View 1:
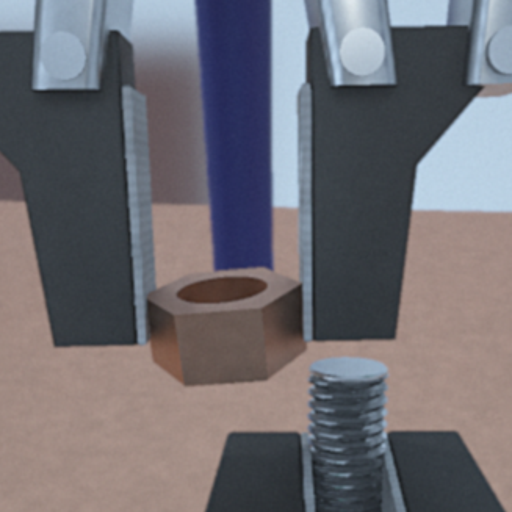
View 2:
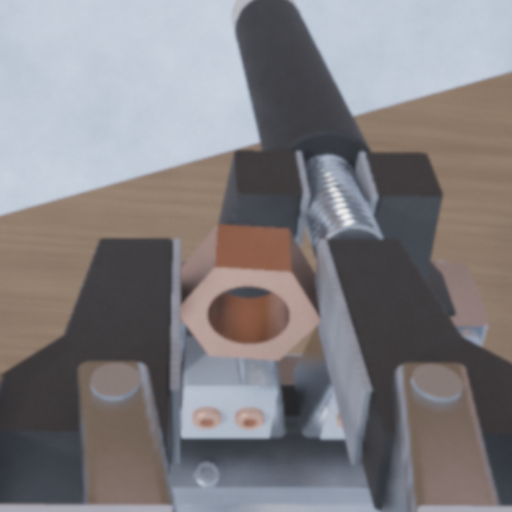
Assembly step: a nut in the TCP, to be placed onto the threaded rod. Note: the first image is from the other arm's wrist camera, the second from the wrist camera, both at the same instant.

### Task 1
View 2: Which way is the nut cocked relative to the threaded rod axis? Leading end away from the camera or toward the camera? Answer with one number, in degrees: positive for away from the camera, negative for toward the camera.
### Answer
-6
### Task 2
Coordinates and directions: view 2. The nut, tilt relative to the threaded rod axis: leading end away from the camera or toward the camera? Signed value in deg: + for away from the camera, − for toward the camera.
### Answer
-6
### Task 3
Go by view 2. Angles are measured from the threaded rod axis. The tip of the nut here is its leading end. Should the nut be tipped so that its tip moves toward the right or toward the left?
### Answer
Its tip should move toward the left.
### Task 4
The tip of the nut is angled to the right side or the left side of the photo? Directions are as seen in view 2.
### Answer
It is angled to the right side.
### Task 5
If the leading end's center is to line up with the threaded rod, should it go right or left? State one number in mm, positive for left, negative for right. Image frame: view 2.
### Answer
-14.1
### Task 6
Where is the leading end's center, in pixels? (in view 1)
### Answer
(230, 357)
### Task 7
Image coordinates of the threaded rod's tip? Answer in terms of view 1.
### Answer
(348, 366)
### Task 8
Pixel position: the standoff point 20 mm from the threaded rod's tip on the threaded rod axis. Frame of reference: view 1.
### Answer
(351, 198)
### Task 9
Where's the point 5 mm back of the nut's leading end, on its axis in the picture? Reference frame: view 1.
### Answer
(225, 318)
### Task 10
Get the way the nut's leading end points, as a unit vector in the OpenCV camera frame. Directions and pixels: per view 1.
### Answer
[0.08, 0.92, 0.39]
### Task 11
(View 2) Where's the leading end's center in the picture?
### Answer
(248, 270)
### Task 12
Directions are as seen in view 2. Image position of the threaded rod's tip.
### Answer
(351, 256)
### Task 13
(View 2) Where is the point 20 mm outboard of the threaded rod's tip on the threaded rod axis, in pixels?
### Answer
(387, 354)
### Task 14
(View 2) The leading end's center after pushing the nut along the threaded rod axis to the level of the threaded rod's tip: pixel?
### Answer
(247, 264)
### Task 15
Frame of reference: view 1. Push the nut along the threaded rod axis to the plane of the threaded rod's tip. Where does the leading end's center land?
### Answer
(230, 369)
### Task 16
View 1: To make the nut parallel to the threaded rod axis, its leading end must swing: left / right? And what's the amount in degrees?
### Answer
left, 4 degrees
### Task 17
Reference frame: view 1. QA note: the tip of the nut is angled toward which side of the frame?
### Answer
Right
